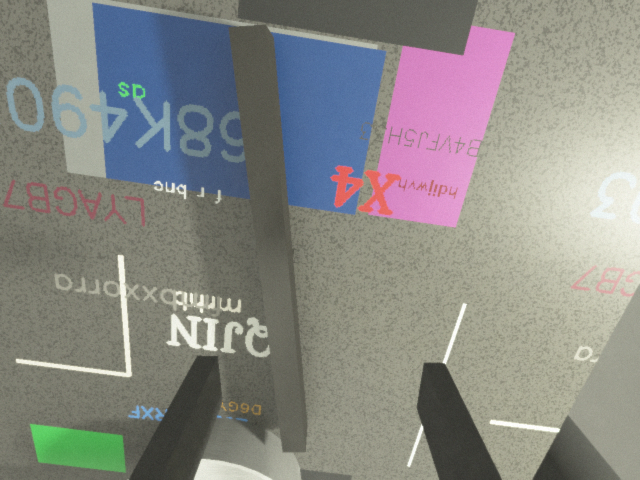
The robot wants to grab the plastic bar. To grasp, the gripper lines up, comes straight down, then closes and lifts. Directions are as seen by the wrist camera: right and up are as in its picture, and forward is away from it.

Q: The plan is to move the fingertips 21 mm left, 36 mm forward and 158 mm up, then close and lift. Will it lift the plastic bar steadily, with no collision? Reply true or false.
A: true

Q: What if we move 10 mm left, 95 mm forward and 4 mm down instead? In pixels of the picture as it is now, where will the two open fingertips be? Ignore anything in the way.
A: (249, 323) and (361, 327)

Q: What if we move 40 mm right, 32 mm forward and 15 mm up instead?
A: (322, 318) and (479, 322)

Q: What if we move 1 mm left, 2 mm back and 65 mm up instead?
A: (219, 209) and (418, 213)

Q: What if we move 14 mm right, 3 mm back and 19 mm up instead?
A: (256, 329) and (457, 335)

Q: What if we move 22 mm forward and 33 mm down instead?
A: (236, 426) and (404, 431)

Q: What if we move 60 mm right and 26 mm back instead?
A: (388, 411) and (637, 418)
